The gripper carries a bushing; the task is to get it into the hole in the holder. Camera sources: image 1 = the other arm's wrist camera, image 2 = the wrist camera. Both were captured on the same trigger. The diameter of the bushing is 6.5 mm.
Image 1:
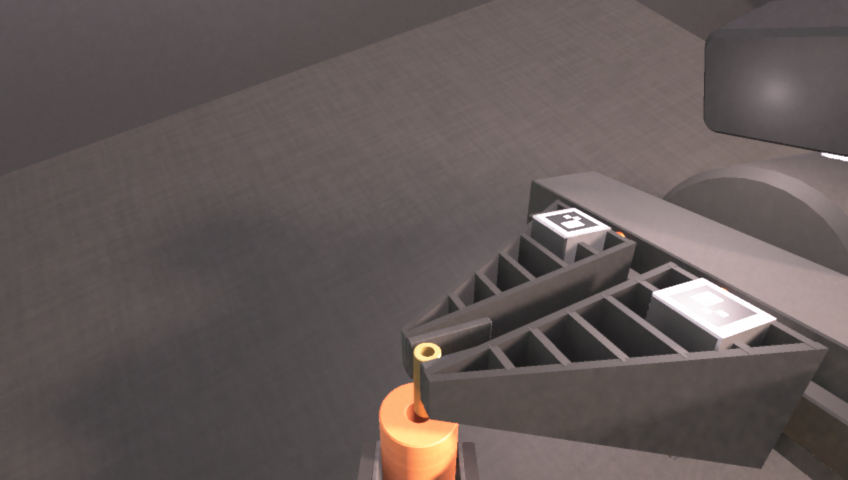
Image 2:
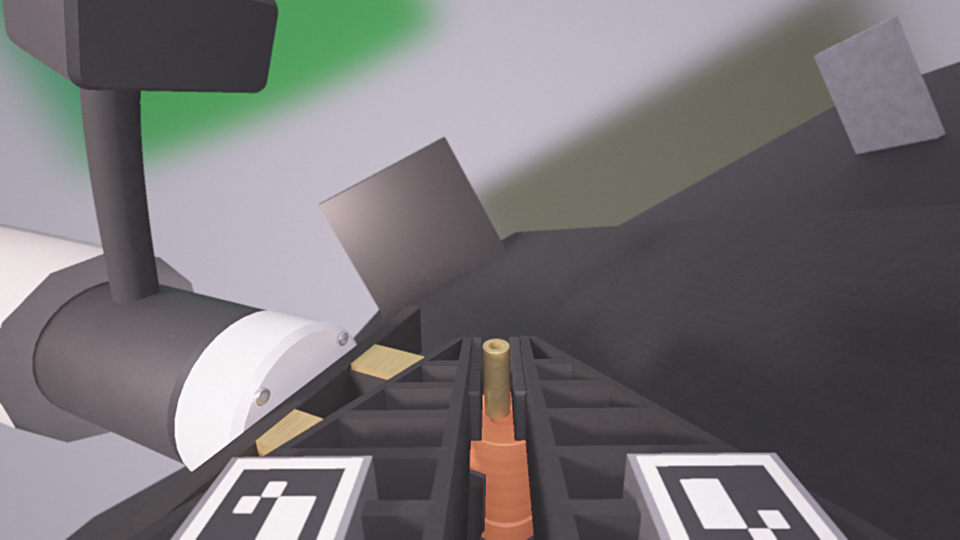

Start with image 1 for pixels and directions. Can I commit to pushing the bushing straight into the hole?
No. Move the bushing 2.0 mm left and 0.9 mm away from the camera. Then slide it straight in.
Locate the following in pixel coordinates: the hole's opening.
(418, 411)
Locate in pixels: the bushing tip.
(426, 407)
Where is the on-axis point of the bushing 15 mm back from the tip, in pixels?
(427, 362)
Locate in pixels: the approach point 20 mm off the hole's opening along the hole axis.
(419, 352)
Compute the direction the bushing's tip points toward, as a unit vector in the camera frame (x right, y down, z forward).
[-0.01, 0.89, 0.46]
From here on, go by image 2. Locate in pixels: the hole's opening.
(503, 415)
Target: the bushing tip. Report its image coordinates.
(497, 410)
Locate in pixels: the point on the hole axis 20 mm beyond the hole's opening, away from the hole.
(502, 346)
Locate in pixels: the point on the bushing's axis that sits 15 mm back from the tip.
(496, 358)
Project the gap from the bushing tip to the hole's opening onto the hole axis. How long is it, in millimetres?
2.6 mm
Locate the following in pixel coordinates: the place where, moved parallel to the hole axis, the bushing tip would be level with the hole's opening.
(497, 419)
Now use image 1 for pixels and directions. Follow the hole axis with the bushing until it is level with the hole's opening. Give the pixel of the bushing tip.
(426, 414)
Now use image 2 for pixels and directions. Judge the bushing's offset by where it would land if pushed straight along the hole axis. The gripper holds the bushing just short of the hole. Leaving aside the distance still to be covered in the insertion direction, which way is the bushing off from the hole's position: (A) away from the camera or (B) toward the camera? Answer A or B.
B
